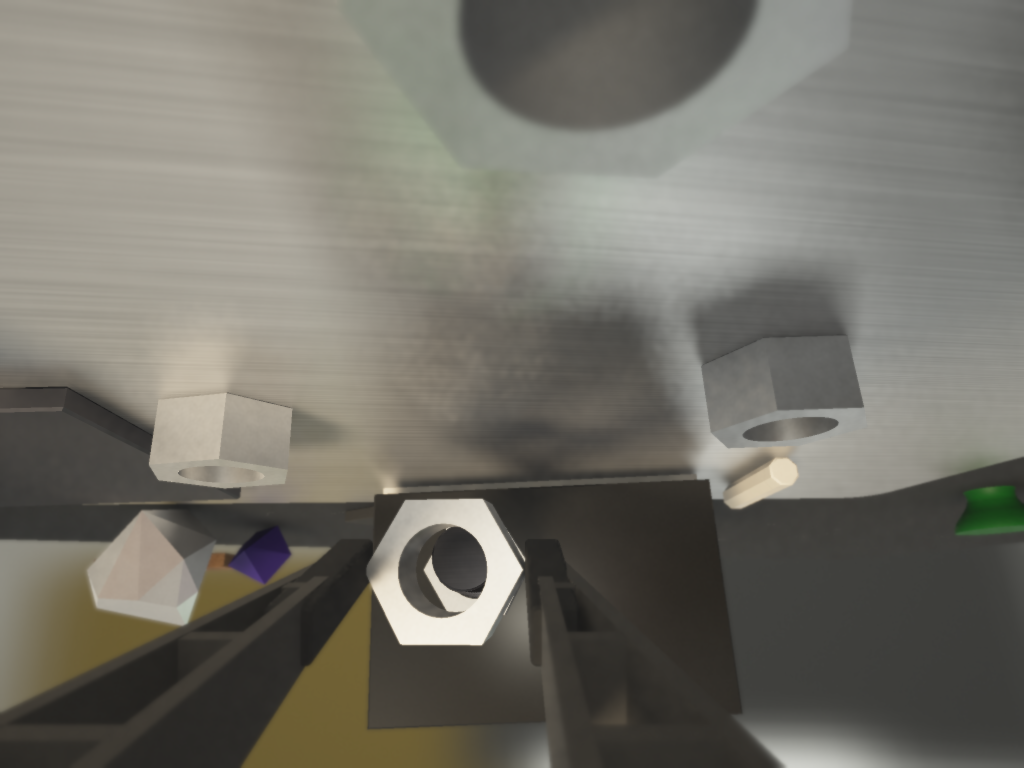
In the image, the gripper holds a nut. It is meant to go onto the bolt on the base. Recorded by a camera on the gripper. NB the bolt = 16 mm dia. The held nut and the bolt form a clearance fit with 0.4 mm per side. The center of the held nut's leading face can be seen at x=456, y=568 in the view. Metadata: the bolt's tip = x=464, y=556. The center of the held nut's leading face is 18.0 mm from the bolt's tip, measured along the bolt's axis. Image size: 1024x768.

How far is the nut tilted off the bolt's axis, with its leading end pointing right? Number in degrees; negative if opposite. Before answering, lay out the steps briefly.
Leading end at x=456, y=568
10 mm back along its center line: x=446, y=569
If it were straight, that would be at x=450, y=564
The difference has a component of 4.1 px left
At about 5.27 px/mm, that's 4.1 / 5.27 = 0.8 mm
Its tail end leans asin(0.8 / 10) = 5° that way, so its leading end points right
Answer: 5
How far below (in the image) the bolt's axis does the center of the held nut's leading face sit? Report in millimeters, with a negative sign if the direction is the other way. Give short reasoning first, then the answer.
Leading end at x=456, y=568, bolt at x=464, y=556
Gap along the axis ≈ 18.0 mm
Pushed straight on, it lands at x=464, y=574
Its miss has a component of 17.5 px down in the image
Scale that way ≈ 4.49 px/mm
Offset = 17.5 / 4.49 = 3.9 mm
Answer: 3.9
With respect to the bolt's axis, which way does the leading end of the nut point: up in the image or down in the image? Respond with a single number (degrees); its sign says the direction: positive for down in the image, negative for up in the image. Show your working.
Leading end at x=456, y=568
10 mm back along its center line: x=446, y=569
If it were straight, that would be at x=450, y=564
The difference has a component of 4.9 px down in the image
At about 5.48 px/mm, that's 4.9 / 5.48 = 0.9 mm
Its tail end leans asin(0.9 / 10) = 5° that way, so its leading end points up in the image
Answer: -5
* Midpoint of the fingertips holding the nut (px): x=449, y=559
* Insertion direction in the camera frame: [0.03, 0.34, 0.94]
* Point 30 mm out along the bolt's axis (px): x=449, y=542
